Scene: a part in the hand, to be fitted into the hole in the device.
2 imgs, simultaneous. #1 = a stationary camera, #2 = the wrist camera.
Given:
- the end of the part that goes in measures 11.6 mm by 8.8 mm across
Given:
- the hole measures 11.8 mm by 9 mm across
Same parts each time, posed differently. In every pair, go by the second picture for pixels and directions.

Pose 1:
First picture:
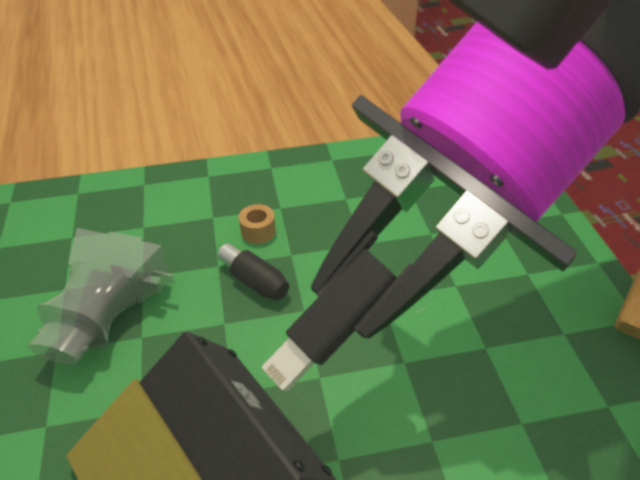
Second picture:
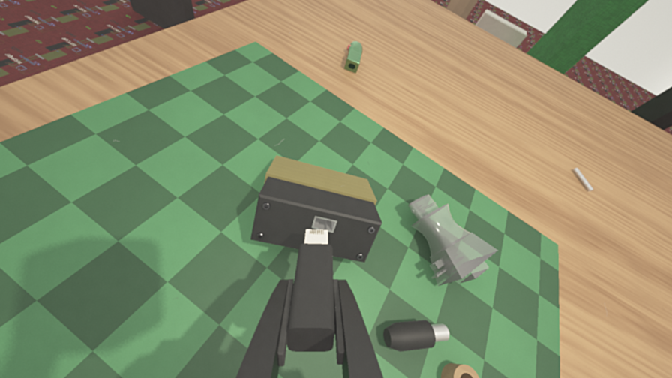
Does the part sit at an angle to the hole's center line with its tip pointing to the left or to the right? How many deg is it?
right, 1 degree
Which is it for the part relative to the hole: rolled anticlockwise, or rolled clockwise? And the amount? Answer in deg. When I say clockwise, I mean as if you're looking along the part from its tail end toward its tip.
anticlockwise, 13 degrees
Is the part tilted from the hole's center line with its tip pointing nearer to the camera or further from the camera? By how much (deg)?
nearer, 3 degrees
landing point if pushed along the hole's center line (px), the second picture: (317, 222)
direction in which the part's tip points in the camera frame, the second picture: [-0.03, -0.48, 0.88]
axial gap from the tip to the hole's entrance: 11.5 mm

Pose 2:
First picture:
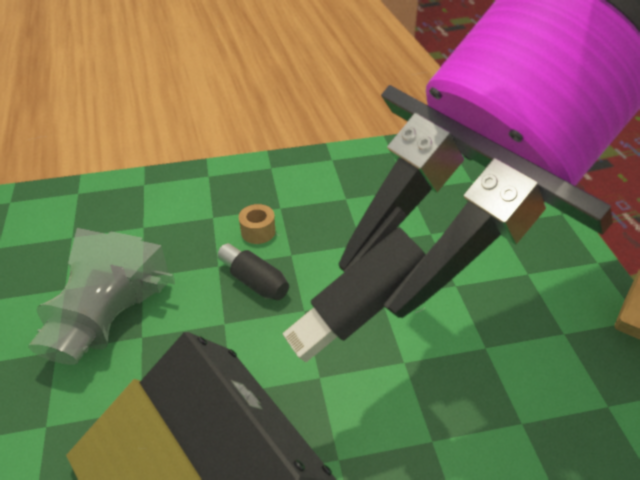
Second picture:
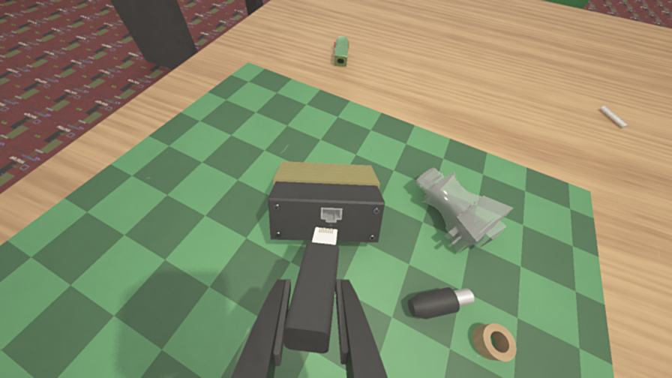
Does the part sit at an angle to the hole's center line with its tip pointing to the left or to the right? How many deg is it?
right, 7 degrees
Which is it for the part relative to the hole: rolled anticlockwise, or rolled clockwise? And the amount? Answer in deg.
0 degrees
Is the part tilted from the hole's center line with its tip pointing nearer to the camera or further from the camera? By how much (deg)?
nearer, 5 degrees
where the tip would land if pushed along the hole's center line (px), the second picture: (326, 210)
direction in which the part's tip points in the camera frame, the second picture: [0.09, -0.50, 0.86]
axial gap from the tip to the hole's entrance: 25.0 mm

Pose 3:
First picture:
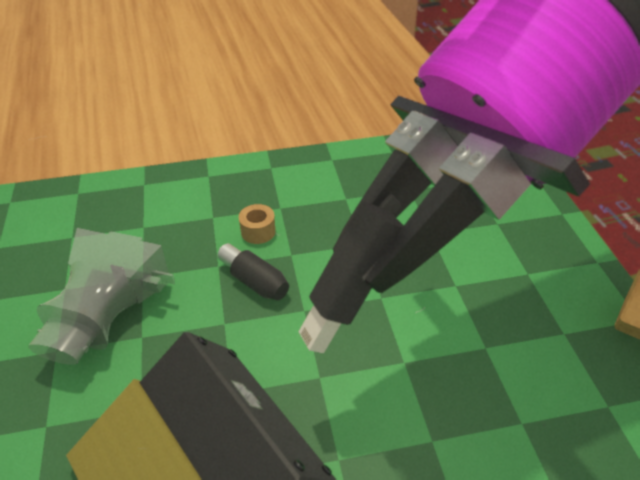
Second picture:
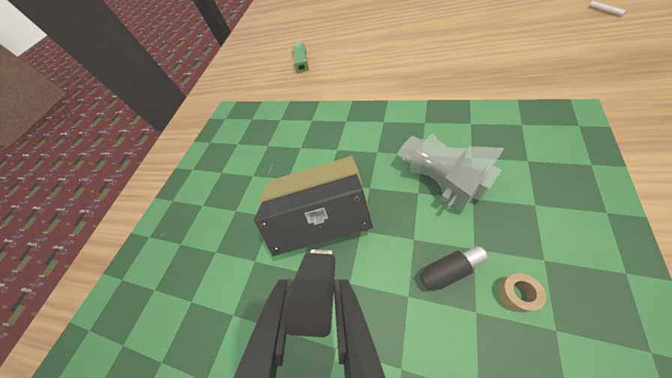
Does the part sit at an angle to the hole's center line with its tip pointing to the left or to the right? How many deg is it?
right, 5 degrees
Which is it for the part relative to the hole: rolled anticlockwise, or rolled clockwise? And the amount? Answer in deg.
clockwise, 20 degrees
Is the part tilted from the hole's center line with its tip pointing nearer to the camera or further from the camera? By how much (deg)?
further, 19 degrees
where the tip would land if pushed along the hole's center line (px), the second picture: (321, 227)
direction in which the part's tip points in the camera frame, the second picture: [0.02, -0.08, 1.00]
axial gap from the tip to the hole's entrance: 28.7 mm

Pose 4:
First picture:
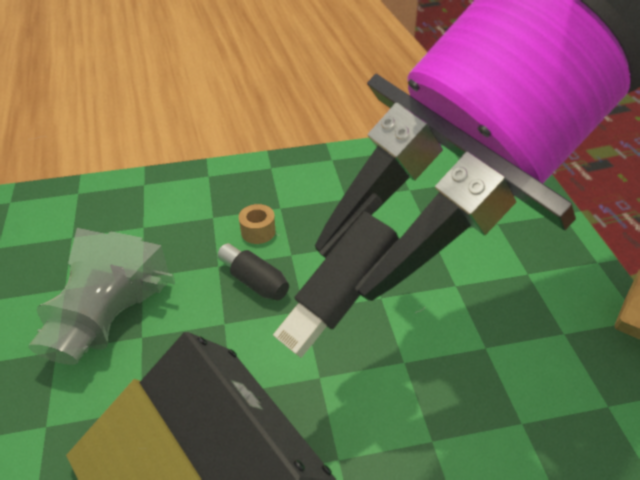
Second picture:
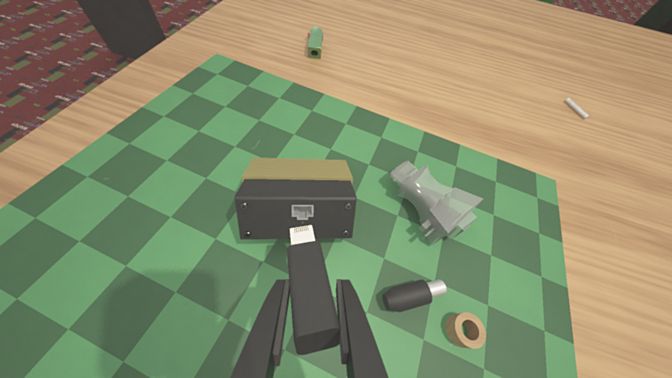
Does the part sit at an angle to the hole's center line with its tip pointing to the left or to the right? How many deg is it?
left, 7 degrees
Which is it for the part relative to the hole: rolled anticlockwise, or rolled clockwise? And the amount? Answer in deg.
anticlockwise, 6 degrees
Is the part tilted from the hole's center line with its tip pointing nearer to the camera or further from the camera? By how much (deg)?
nearer, 6 degrees
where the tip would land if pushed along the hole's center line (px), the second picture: (302, 208)
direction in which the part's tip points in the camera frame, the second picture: [-0.22, -0.54, 0.81]
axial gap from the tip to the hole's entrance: 23.3 mm
